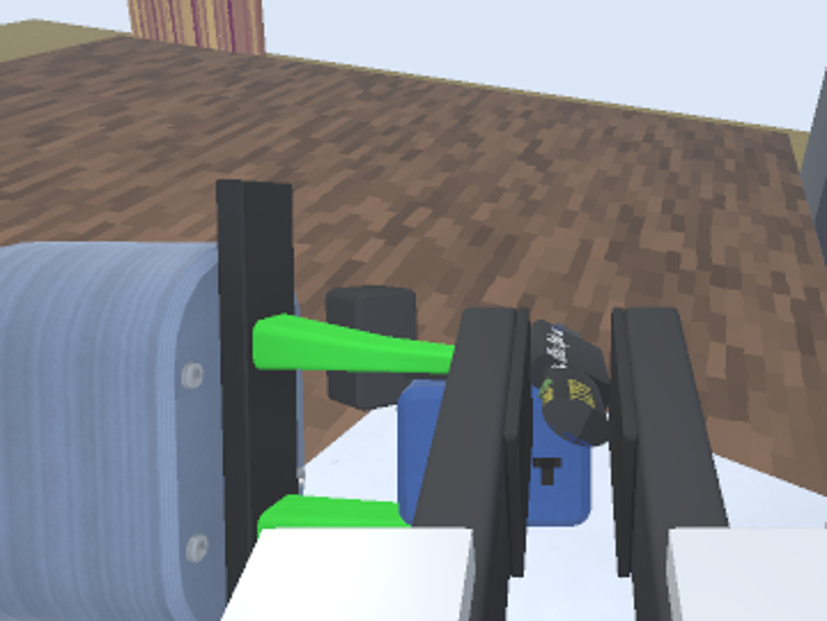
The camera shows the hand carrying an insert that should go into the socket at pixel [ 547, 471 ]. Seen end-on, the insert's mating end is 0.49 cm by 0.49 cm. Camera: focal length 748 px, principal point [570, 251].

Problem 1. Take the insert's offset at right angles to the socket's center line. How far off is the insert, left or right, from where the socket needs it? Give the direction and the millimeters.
3.0 mm right

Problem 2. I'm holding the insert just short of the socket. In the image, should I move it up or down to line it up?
down

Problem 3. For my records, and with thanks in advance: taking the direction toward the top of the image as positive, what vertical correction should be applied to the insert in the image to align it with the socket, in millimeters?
-26.6 mm

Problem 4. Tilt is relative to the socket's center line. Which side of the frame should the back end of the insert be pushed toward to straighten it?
Left

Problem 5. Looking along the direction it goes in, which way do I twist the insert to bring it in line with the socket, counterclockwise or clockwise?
Twist it 27° counterclockwise.
